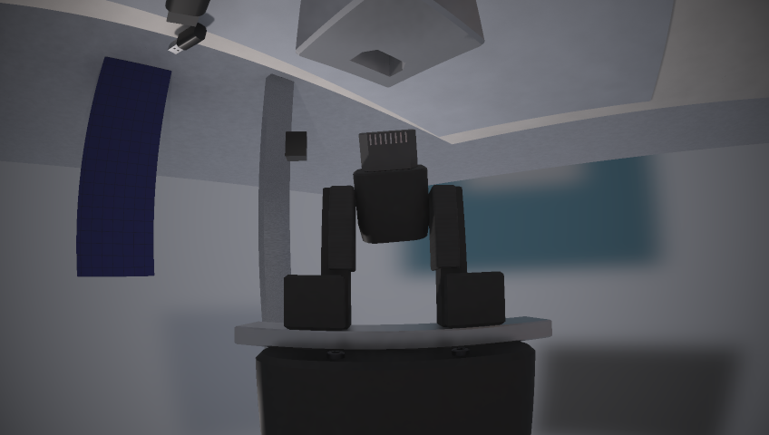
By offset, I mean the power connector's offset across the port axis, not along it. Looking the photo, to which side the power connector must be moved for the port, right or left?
Left

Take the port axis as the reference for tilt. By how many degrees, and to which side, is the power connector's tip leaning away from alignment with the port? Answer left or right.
2 degrees, left

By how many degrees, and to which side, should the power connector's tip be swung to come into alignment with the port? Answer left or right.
2 degrees, right

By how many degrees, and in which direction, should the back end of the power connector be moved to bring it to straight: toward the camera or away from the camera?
22°, toward the camera

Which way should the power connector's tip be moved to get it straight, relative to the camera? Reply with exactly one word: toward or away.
away

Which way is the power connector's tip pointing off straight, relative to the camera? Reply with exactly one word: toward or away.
toward
